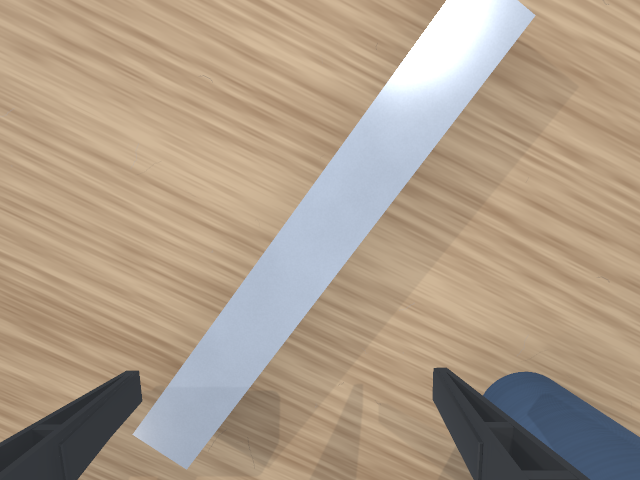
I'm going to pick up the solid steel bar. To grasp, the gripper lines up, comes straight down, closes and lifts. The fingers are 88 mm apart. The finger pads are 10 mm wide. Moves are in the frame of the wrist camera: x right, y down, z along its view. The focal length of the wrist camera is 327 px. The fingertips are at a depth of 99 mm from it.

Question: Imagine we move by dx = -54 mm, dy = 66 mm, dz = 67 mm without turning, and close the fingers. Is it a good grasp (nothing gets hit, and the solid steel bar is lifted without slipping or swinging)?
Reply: No.

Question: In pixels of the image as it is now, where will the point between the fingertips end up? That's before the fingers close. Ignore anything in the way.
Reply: (192, 456)

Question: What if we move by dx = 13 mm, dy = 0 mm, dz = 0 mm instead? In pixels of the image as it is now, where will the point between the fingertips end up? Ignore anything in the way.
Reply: (329, 384)

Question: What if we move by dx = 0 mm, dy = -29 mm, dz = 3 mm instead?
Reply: (286, 286)
